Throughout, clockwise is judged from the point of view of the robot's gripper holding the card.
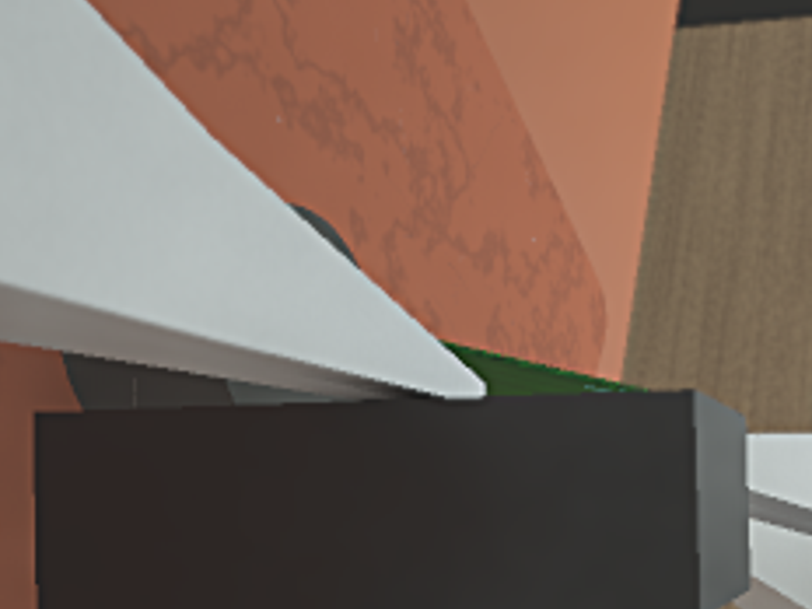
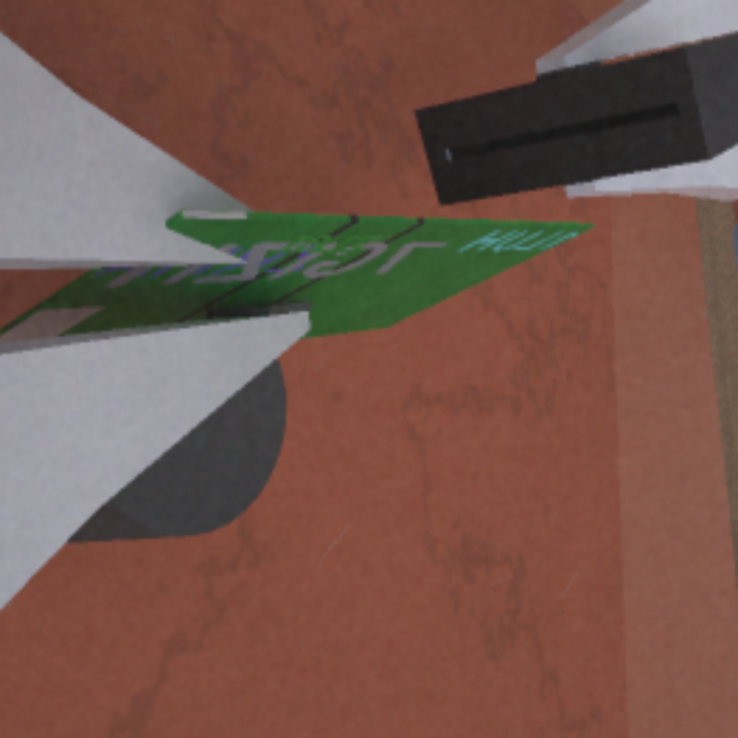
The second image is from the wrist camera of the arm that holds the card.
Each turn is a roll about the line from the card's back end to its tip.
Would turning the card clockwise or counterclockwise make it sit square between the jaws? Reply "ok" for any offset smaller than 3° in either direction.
Clockwise
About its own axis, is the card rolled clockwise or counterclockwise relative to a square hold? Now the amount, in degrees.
Counterclockwise, 19°
